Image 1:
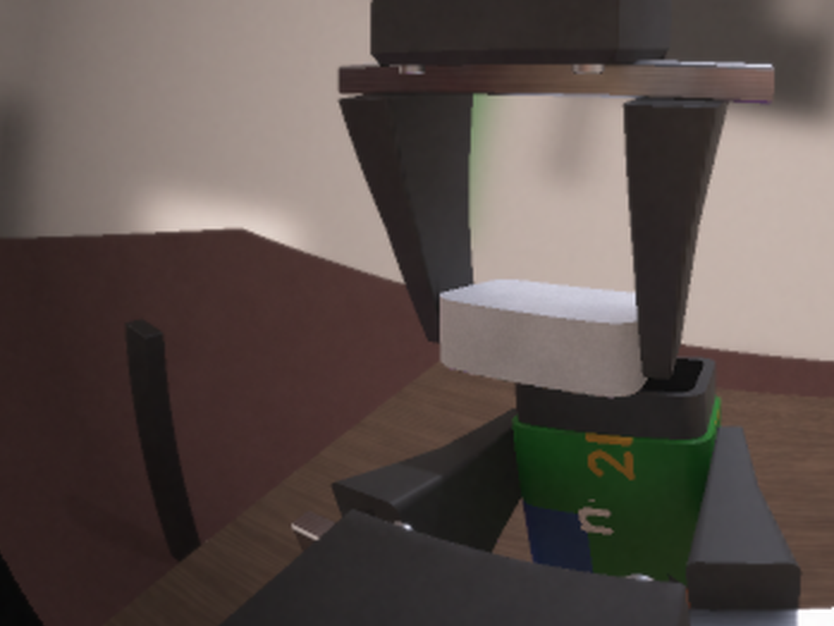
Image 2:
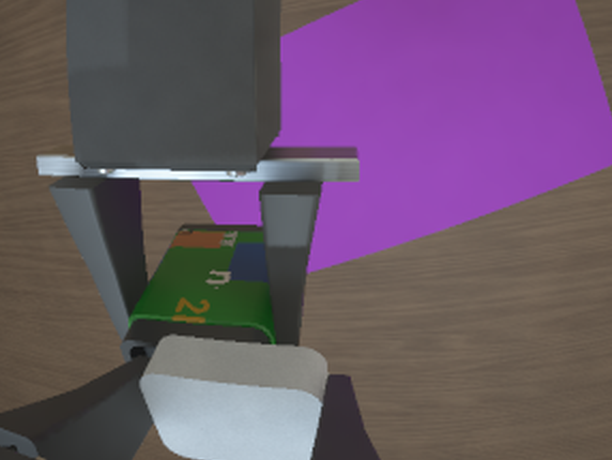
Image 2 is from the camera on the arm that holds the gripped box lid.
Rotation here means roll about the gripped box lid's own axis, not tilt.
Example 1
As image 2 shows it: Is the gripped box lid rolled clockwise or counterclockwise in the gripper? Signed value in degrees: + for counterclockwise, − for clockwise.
0
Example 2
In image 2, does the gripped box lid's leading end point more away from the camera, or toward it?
Away
